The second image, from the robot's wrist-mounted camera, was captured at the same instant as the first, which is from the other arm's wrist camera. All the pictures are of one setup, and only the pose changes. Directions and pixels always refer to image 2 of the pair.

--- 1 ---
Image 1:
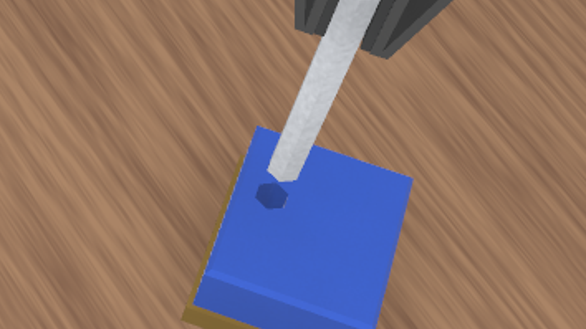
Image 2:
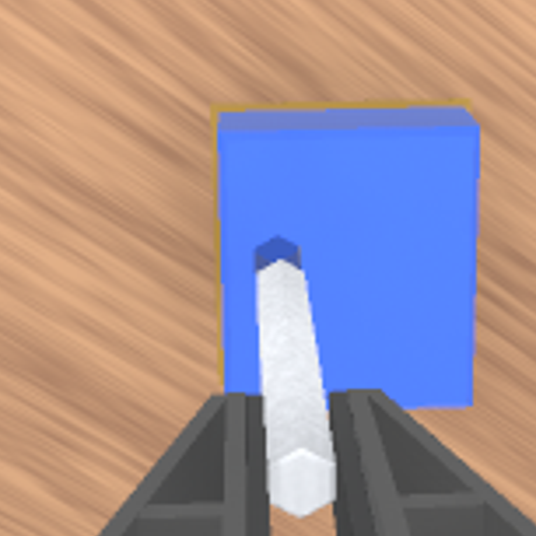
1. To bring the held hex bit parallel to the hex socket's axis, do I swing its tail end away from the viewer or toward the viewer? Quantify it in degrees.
0°

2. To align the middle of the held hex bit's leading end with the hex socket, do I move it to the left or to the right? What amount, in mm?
0 mm

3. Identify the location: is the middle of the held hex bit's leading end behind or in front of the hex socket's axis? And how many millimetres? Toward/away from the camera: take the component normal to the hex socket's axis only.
0 mm

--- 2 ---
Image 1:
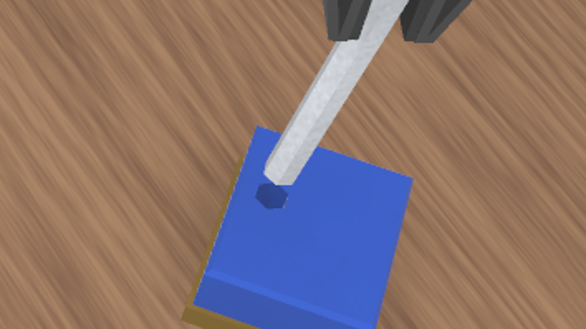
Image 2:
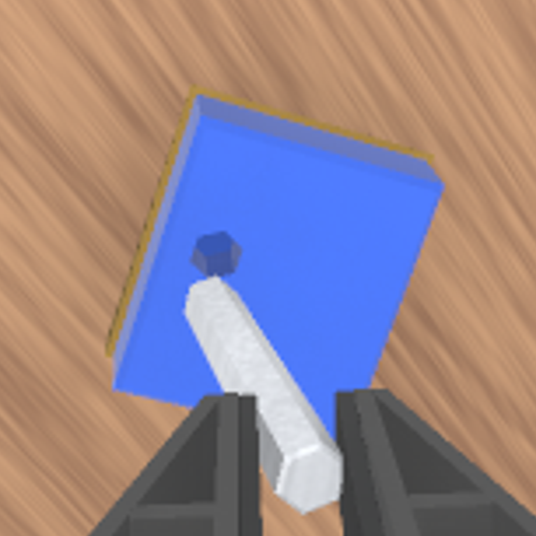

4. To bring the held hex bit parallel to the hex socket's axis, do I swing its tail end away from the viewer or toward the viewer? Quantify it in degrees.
3° away

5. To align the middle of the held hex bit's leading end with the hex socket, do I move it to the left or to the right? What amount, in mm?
2 mm right

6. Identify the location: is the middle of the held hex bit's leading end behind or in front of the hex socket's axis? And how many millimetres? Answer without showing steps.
2 mm behind

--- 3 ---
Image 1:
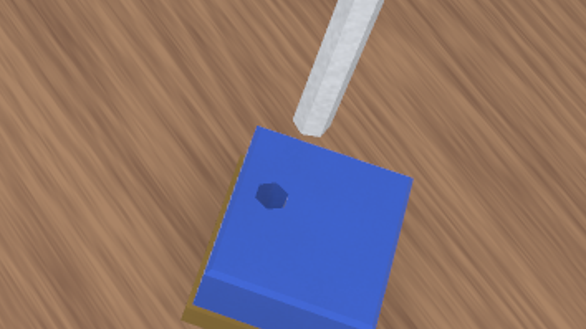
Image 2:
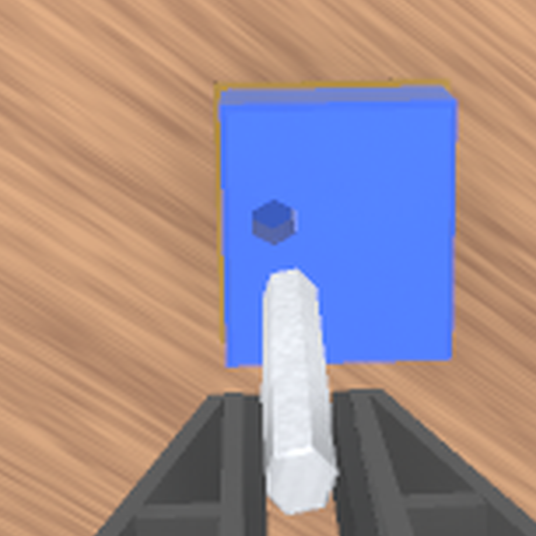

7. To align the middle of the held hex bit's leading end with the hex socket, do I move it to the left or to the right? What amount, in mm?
1 mm left

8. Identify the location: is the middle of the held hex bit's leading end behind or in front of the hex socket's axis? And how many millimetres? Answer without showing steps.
2 mm behind

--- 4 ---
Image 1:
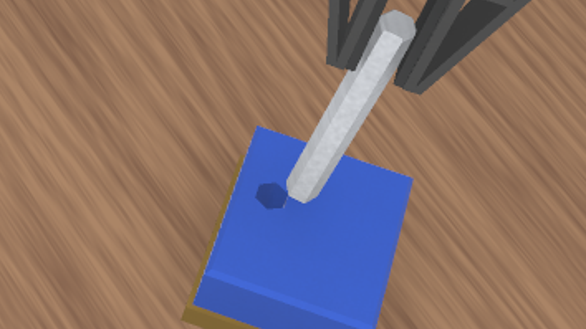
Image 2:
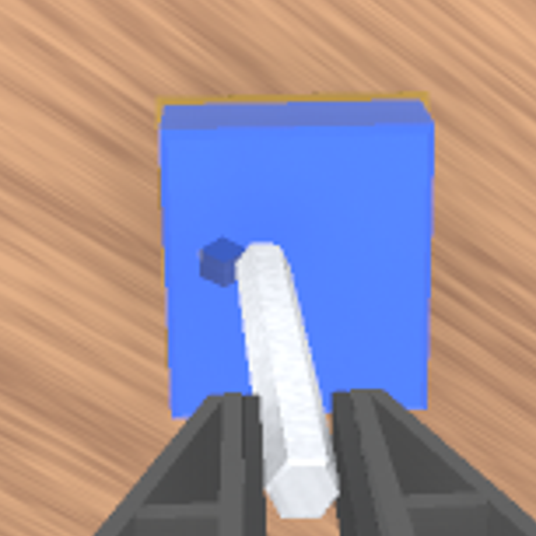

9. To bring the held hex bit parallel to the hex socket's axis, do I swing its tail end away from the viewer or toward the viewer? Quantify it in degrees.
1° toward

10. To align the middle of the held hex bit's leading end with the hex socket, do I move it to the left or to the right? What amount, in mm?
6 mm left

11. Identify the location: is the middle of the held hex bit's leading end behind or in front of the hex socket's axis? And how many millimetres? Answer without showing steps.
1 mm in front

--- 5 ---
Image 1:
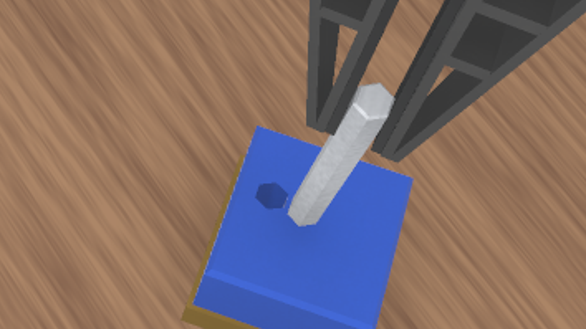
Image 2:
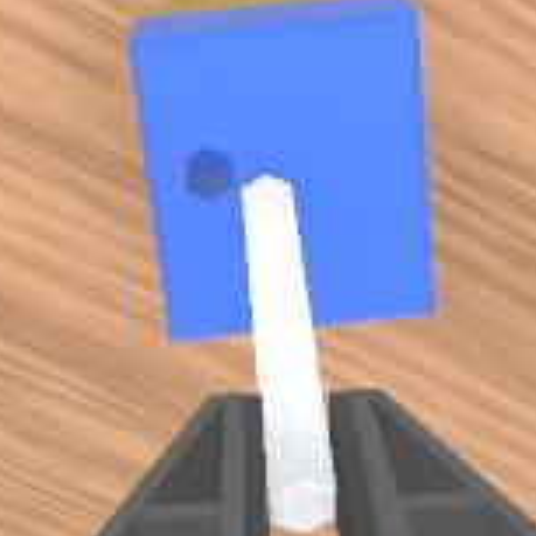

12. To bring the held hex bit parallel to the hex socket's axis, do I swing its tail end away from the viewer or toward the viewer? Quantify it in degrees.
15° toward

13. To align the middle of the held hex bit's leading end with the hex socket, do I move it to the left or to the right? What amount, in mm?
8 mm left

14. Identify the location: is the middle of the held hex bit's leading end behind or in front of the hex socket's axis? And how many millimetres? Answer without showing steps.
3 mm behind
